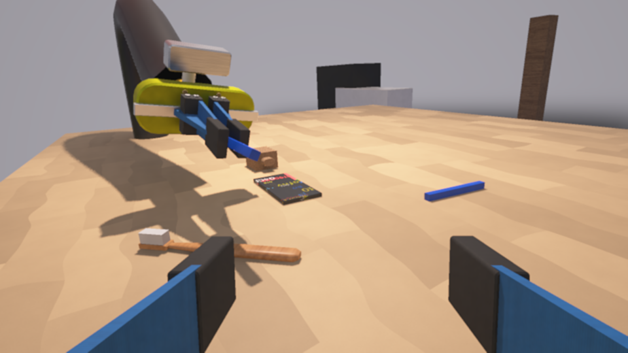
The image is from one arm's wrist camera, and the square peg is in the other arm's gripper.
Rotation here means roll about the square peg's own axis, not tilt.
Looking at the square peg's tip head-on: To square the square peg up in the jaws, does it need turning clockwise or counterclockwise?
Counterclockwise

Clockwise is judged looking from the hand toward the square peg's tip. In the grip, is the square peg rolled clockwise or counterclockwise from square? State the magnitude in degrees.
Counterclockwise, 20°

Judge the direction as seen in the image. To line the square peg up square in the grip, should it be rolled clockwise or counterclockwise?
Counterclockwise
